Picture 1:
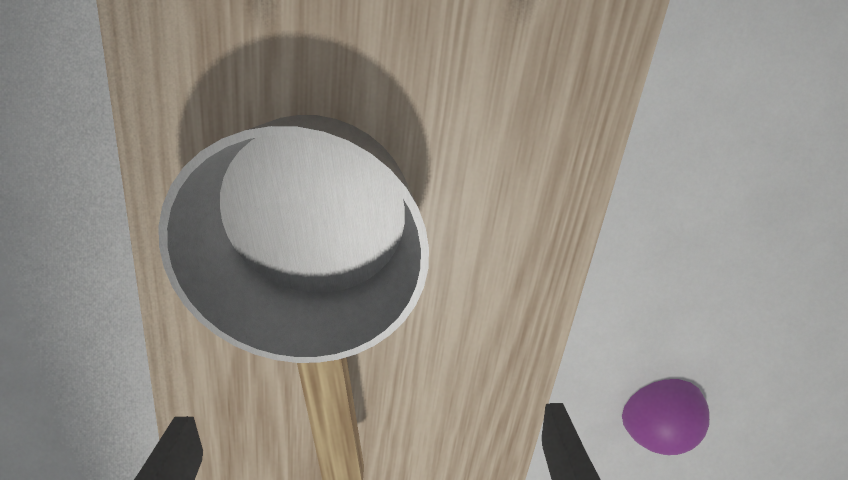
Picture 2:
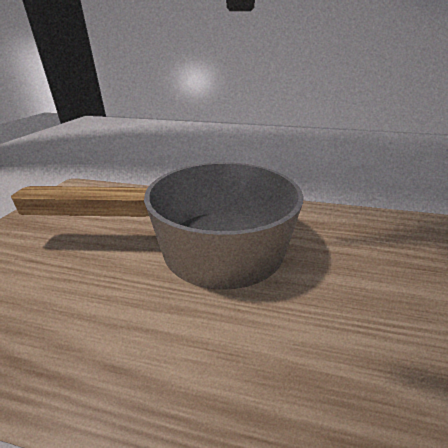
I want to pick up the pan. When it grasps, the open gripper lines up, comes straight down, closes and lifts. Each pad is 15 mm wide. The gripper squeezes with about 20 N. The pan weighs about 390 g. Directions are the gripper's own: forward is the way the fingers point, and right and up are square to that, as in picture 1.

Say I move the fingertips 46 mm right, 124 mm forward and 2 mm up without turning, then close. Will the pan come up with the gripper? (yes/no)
yes

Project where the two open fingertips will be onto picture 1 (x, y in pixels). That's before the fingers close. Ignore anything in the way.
(395, 216) and (576, 211)

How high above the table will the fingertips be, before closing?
34 mm

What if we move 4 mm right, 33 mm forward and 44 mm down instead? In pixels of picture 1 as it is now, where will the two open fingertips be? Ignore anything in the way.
(270, 453) and (517, 444)
